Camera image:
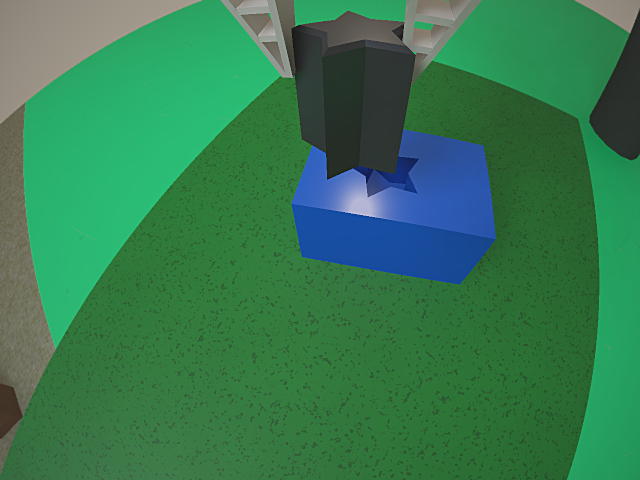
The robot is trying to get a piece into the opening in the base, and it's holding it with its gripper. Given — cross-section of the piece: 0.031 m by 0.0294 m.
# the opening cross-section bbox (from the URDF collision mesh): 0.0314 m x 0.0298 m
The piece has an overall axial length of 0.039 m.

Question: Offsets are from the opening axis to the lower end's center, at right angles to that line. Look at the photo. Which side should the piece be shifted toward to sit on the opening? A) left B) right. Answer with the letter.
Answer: B
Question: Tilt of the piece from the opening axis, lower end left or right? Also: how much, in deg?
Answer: 0 degrees
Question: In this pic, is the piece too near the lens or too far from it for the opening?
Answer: Too near
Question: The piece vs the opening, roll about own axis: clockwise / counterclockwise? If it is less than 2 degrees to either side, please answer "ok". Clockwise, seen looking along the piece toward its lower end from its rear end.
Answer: ok
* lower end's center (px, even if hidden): (353, 148)
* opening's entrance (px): (385, 169)
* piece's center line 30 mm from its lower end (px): (357, 60)
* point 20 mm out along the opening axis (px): (391, 130)
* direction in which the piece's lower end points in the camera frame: [0.04, 0.52, 0.85]
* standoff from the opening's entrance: 24 mm
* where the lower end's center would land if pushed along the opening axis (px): (351, 197)
